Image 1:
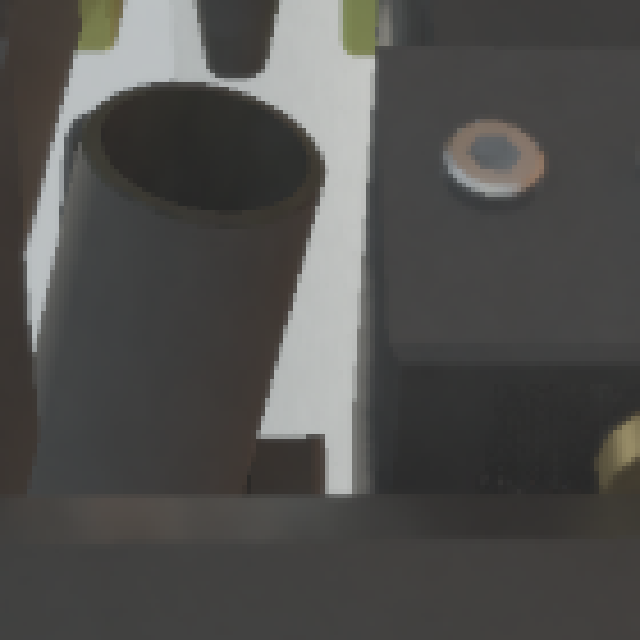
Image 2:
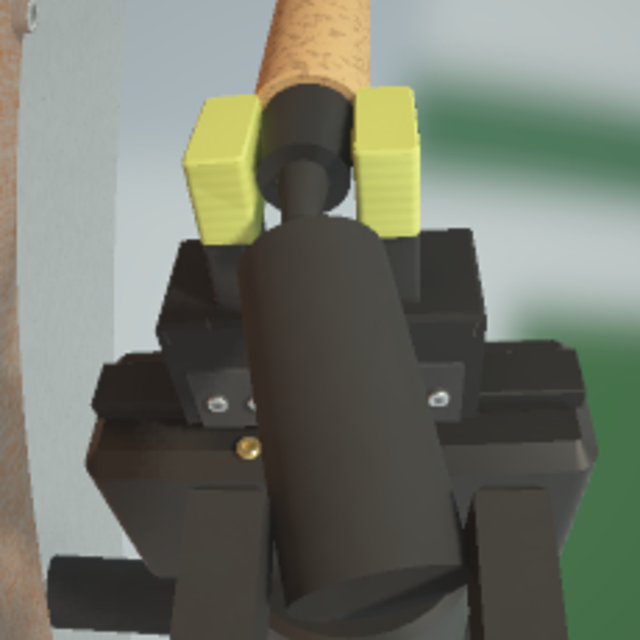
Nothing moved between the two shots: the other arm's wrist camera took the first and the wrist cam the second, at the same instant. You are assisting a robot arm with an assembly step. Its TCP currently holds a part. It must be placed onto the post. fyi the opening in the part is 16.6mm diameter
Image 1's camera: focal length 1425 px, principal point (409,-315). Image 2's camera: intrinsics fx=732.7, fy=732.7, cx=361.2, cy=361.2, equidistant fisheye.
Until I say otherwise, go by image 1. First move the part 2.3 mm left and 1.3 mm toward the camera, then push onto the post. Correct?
No. That move goes the wrong way. Swing the part's tail end 11.7° right and 5.8° away from the camera, pivoting on its leading end. Move the part 2.3 mm right and 1.3 mm toward the camera. Then slide it straight on.
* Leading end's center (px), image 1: (206,146)
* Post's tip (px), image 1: (236,61)
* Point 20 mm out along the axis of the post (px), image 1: (234,270)
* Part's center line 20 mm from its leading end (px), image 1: (155,359)
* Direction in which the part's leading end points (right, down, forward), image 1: [0.24, -0.95, -0.22]
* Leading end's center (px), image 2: (311,265)
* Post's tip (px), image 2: (298,227)
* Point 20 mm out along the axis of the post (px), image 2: (288,339)
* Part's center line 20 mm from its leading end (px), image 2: (339,398)
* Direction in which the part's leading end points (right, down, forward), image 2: [-0.20, -0.84, 0.51]
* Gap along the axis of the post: 8.8 mm
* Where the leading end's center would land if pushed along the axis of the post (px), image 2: (315,220)
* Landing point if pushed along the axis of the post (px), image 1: (206,52)
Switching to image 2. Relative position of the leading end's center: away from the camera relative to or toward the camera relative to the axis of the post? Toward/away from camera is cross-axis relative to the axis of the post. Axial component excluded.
Toward
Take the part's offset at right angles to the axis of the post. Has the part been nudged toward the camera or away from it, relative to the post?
Toward it
